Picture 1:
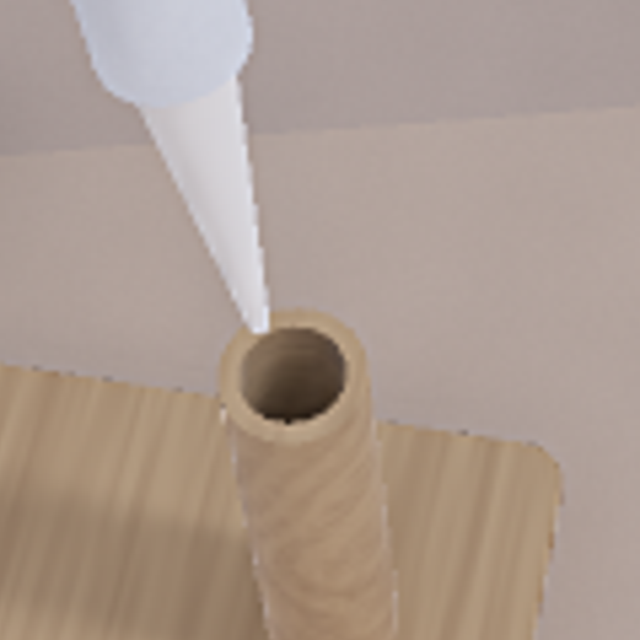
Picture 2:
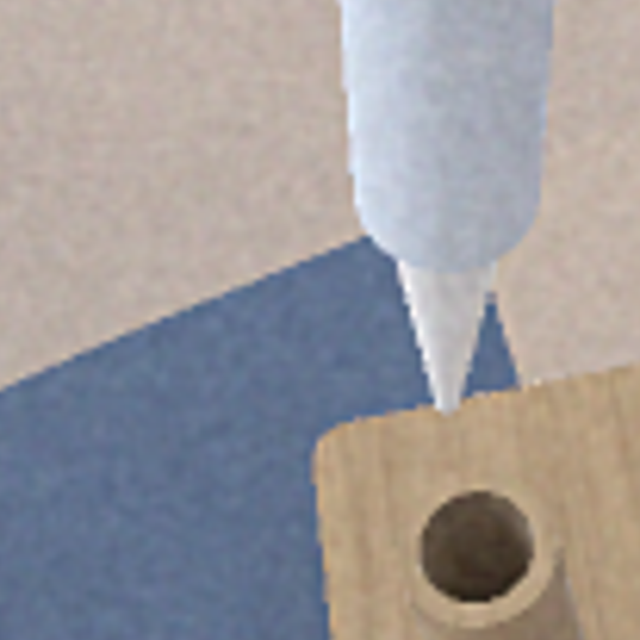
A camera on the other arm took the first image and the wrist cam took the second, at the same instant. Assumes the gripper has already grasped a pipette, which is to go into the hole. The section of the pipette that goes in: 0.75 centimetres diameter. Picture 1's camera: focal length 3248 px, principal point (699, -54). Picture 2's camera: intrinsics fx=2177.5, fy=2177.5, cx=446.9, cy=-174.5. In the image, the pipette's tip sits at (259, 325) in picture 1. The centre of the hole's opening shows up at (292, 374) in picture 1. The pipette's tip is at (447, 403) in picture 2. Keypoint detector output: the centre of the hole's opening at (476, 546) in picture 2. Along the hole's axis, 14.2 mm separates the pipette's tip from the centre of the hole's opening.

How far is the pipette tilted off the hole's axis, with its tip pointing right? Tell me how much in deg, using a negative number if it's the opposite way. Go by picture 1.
4
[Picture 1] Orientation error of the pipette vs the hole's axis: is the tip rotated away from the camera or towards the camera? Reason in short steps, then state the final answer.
Tip at (259, 325)
30 mm back along its center line: (175, 53)
If it were straight, that would be at (219, 105)
The difference has a component of 63.0 px away from the camera
At about 12.8 px/mm, that's 63.0 / 12.8 = 4.9 mm
Its rear end leans asin(4.9 / 30) = 9° that way, so its tip points towards the camera
Final answer: towards
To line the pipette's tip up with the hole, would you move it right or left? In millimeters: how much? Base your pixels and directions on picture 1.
right, 1.8 mm
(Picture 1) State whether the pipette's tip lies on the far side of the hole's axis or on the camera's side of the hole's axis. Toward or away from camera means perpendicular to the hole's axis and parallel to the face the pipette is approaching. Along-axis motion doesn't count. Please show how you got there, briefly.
Picture 1: tip at (259, 325), hole at (292, 374)
Picture 2: tip at (447, 403), hole at (476, 546)
Let g be the gap along the axis, d the offset away from picture 1's camera, and s the offset to the right in picture 1
s ≈ -1.8 mm
In picture 1 it looks 3.9 mm out along the axis: 0.47 g + 0.88 d + 0.01 s = 3.9
In picture 2 it looks 9.3 mm out along the axis: 0.44 g - 0.87 d - 0.21 s = 9.3
Solving: g = 14.1 mm, d = -3.1 mm
Final answer: camera's side
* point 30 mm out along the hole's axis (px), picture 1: (259, 173)
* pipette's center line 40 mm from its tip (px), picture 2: (447, 103)
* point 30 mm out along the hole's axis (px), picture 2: (408, 330)
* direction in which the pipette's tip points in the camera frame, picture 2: [0.00, 0.60, 0.80]
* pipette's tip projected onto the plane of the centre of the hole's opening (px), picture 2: (476, 499)
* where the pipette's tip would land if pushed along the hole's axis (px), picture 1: (275, 414)
